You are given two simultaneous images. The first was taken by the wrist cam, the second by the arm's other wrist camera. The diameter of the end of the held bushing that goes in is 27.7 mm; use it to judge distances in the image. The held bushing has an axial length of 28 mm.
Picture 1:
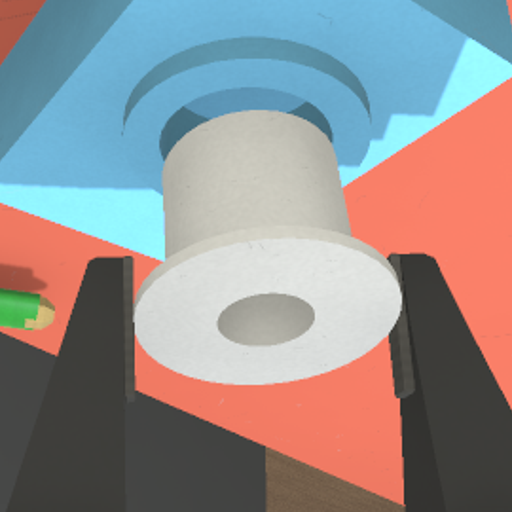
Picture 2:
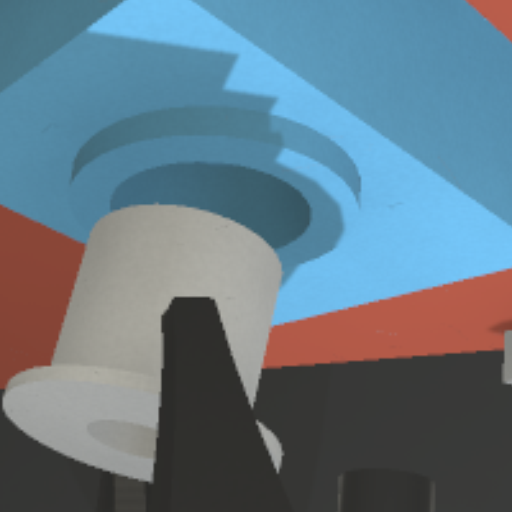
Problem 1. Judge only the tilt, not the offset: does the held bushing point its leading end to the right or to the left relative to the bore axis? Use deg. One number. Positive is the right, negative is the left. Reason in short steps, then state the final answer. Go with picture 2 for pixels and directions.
Leading end at (183, 260)
20 mm back along its center line: (150, 387)
If it were straight, that would be at (166, 394)
The difference has a component of 16.6 px to the left
At about 7.39 px/mm, that's 16.6 / 7.39 = 2.2 mm
Its tail end leans asin(2.2 / 20) = 6° that way, so its leading end points to the right
Answer: +6
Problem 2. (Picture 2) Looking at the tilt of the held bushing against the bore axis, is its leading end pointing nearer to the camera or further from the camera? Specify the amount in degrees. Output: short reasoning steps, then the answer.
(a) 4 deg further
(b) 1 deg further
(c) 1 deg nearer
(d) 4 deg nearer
If it were straight, the held bushing would be seen about 65° from end-on
It's seen about 61° from end-on
Its tail end leans 65 - 61 = 4° nearer to the camera, so its leading end points further from the camera
Answer: a
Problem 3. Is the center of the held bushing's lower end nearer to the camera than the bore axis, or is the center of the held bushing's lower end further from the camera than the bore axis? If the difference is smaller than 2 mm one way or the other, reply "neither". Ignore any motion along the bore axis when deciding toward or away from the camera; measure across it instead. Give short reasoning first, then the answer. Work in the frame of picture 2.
Picture 2: leading end at (183, 260), bore at (208, 214)
Picture 1: leading end at (248, 175), bore at (245, 145)
Let g be the gap along the axis, d the offset away from picture 2's camera, and s the offset to the right in picture 2
s ≈ -2.7 mm
In picture 2 it looks 6.7 mm out along the axis: 0.89 g + 0.46 d + 0.01 s = 6.7
In picture 1 it looks 0.5 mm across the axis (right is positive): -1.0 d + 0.05 s = 0.5
Solving: g = 7.9 mm, d = -0.6 mm
Answer: neither
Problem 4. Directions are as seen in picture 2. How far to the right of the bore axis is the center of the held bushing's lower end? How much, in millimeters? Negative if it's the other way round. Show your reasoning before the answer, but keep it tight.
Leading end at (183, 260), bore at (208, 214)
Gap along the axis ≈ 7.9 mm
Pushed straight in, it lands at (189, 210)
Its miss has a component of 18.8 px to the left
Scale that way ≈ 6.99 px/mm
Offset = 18.8 / 6.99 = 2.7 mm
Answer: -2.7
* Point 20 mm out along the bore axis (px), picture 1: (246, 248)
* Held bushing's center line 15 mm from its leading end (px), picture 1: (257, 249)
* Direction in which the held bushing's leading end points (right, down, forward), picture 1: [-0.02, -0.82, 0.57]
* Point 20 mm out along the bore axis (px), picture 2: (192, 343)
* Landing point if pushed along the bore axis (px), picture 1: (247, 135)
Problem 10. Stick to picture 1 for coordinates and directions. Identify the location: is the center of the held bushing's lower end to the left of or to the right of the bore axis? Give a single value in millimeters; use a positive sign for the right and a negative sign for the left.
+0.5
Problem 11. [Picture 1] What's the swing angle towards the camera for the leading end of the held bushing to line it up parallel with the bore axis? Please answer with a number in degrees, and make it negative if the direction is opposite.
+7
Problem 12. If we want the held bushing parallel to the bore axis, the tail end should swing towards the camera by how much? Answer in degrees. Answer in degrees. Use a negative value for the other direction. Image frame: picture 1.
-7
